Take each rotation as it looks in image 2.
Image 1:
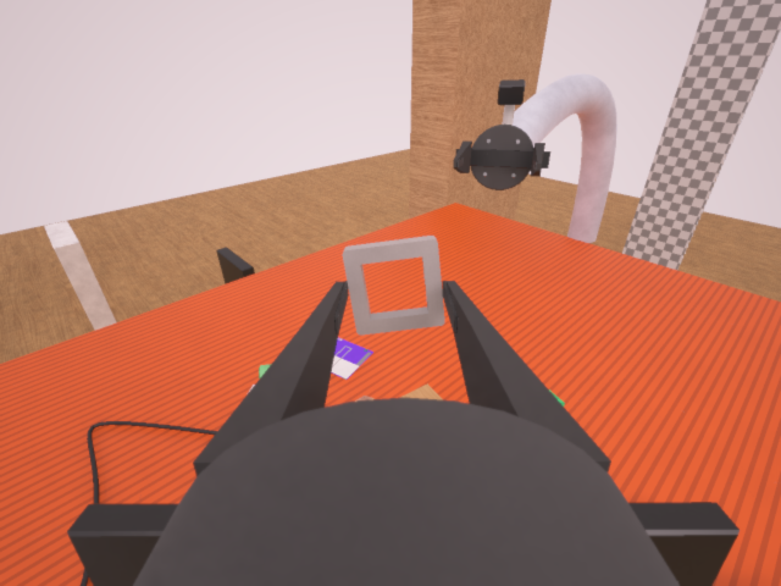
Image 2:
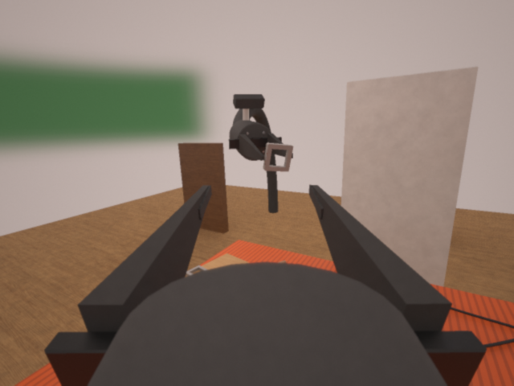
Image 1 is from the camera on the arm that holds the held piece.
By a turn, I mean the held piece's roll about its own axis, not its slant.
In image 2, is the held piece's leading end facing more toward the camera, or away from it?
toward
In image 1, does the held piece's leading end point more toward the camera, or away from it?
away
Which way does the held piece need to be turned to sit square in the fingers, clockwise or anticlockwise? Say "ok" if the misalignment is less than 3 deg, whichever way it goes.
anticlockwise
